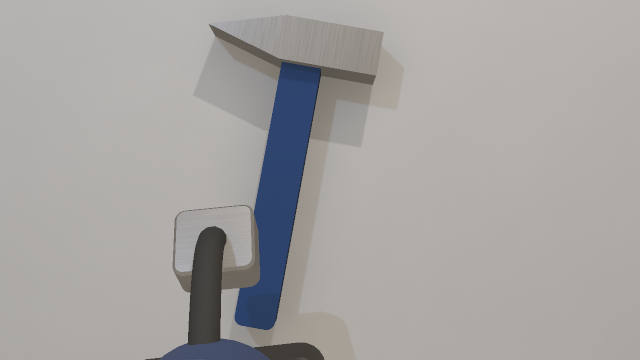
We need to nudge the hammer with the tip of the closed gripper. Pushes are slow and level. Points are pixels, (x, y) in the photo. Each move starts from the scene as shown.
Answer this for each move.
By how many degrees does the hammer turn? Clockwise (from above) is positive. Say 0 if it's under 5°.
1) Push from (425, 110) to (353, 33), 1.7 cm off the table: -22
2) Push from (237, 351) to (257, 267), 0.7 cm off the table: 0
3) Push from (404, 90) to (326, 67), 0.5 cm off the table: 0
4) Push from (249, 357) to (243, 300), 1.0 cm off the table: 0
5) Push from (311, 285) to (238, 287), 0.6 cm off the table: 13
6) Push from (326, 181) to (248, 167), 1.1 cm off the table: 27
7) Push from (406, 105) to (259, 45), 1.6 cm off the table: 22
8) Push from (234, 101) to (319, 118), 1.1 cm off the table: -36
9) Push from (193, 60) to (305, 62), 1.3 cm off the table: 0
